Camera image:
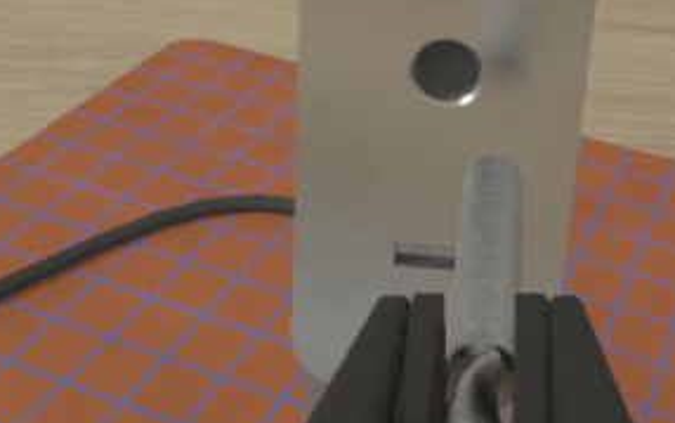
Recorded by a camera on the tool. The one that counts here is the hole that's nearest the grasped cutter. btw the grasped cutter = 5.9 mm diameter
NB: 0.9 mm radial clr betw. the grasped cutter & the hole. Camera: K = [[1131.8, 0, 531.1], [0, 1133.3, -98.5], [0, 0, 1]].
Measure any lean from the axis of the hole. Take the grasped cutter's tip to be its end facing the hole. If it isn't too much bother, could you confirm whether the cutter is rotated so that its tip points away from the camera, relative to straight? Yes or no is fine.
Yes
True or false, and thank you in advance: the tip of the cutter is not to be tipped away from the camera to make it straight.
True
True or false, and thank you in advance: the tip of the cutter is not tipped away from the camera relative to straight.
False
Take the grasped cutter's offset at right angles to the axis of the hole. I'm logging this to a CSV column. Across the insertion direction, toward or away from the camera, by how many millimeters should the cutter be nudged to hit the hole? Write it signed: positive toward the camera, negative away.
4.9
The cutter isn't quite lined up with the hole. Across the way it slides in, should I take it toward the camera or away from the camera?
toward
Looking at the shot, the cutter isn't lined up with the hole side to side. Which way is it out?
Right
